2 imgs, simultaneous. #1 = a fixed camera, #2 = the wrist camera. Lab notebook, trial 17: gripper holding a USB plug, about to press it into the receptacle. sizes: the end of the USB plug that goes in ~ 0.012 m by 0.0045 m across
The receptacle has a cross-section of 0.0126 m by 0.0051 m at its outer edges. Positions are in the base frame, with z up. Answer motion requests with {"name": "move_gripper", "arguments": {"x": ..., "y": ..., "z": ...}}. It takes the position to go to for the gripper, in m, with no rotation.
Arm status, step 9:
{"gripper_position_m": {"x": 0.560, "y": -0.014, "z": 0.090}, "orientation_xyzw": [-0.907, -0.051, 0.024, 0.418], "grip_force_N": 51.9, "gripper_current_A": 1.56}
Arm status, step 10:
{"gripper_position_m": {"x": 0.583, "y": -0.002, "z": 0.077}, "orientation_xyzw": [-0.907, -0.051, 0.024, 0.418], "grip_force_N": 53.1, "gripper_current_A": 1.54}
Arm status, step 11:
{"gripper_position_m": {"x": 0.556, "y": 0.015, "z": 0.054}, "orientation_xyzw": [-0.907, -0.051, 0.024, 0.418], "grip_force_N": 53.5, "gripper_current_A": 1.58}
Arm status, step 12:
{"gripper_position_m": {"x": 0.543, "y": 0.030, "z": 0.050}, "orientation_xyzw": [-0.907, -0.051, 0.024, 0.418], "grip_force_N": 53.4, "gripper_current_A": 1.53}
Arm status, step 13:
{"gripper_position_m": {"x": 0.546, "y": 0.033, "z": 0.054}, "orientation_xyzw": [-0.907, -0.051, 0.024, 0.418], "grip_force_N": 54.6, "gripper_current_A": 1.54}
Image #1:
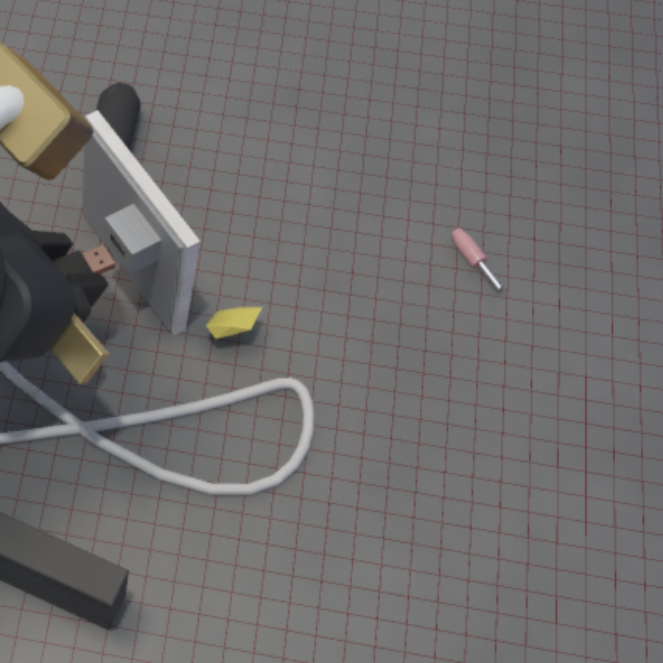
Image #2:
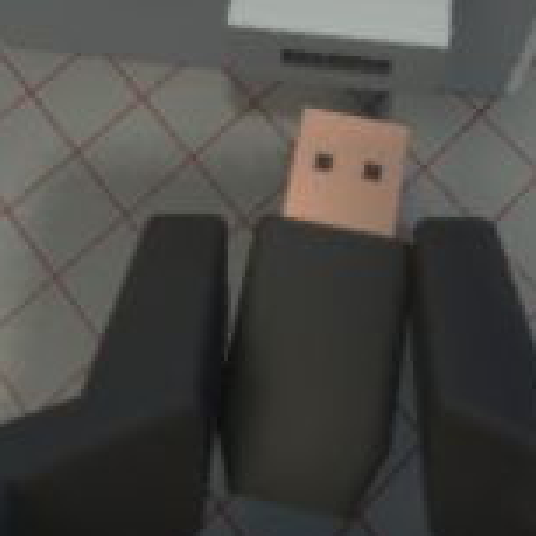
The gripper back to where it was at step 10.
{"name": "move_gripper", "arguments": {"x": 0.583, "y": -0.002, "z": 0.077}}
